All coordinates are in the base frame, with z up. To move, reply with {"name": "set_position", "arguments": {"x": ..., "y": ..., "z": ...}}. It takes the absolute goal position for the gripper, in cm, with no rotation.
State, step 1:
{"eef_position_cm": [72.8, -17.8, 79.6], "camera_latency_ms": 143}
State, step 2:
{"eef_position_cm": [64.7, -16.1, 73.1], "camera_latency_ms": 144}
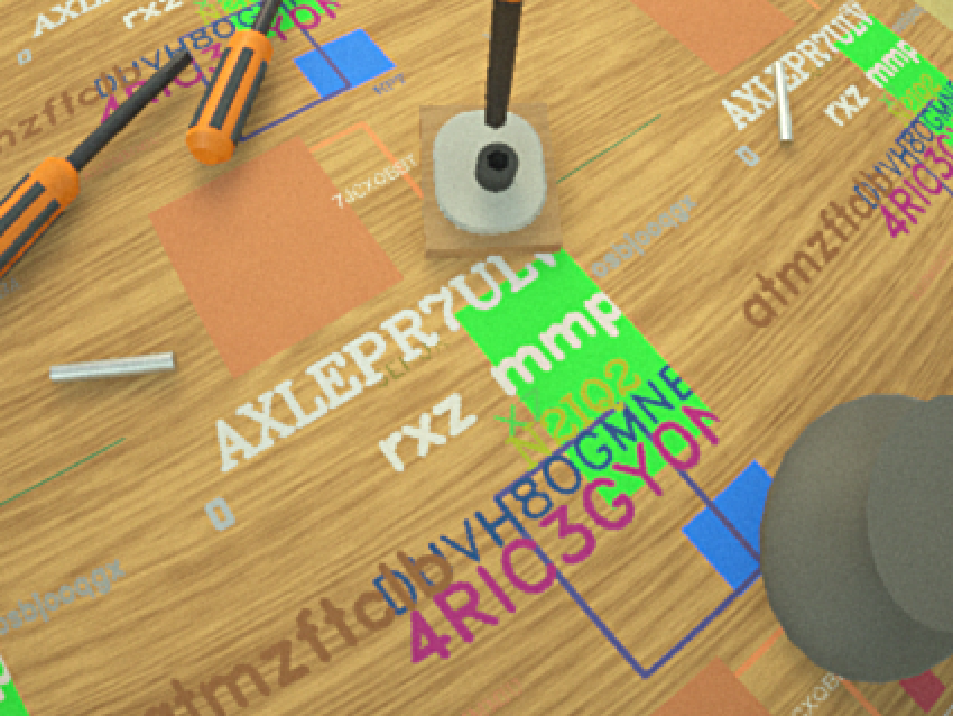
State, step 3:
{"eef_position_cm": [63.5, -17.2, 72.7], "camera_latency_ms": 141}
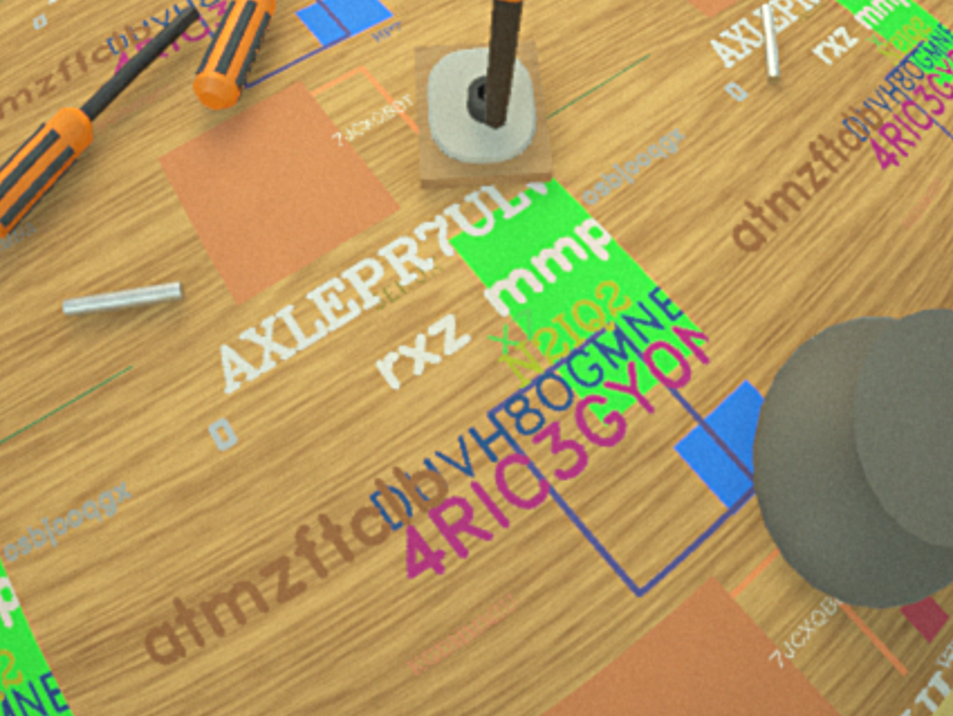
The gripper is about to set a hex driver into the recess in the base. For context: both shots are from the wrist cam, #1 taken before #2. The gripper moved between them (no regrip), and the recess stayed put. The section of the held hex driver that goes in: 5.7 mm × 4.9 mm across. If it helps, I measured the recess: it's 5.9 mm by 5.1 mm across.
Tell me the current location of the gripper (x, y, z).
[63.5, -17.2, 72.7]
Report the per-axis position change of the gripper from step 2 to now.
[-1.2, -1.1, -0.4]
